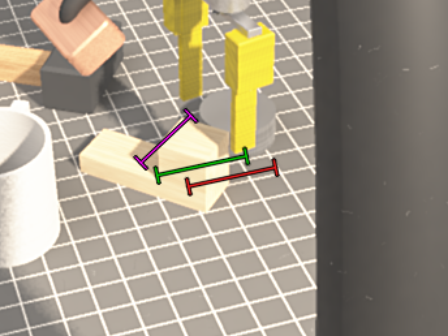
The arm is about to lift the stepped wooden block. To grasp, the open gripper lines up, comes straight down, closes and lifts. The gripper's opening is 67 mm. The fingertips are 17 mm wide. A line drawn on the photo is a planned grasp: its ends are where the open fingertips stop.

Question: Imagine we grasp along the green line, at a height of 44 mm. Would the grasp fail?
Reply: Yes
